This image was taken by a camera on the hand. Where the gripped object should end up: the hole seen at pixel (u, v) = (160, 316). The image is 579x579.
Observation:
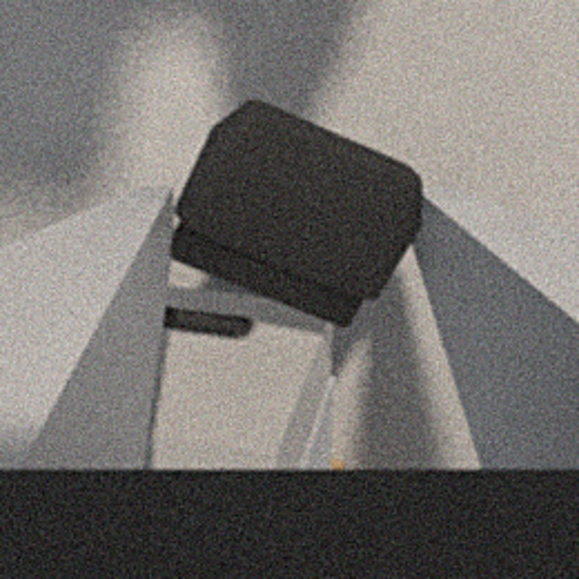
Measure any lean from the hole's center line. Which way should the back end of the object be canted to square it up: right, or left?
It should be canted left.
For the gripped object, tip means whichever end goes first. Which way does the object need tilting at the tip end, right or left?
Right
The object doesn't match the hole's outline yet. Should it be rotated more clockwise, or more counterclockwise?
It should be rotated more clockwise.
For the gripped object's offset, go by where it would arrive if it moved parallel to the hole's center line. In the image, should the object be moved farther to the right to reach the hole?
No
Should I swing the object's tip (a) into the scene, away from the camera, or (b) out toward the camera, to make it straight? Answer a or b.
b
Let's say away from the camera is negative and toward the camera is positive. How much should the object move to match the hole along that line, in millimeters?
-8.5 mm
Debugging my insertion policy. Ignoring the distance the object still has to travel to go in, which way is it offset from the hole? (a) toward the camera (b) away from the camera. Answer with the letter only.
a
